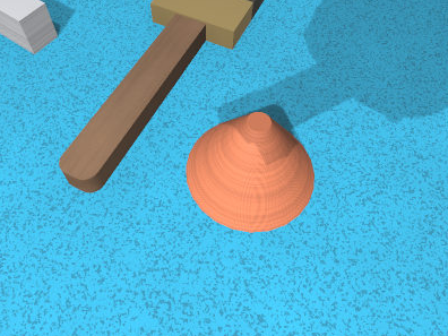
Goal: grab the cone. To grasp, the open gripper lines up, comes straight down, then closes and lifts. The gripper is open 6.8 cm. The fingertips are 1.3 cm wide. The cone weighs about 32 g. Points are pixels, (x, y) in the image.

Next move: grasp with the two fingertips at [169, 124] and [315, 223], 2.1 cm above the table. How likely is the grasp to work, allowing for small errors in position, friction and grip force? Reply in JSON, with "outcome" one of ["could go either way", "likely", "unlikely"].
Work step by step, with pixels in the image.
Way in: clear.
The fingers overlap it by 1.2 cm from their tips.
They meet a corner or a slope.
That's too steep for friction to hold.
Answer: {"outcome": "unlikely"}
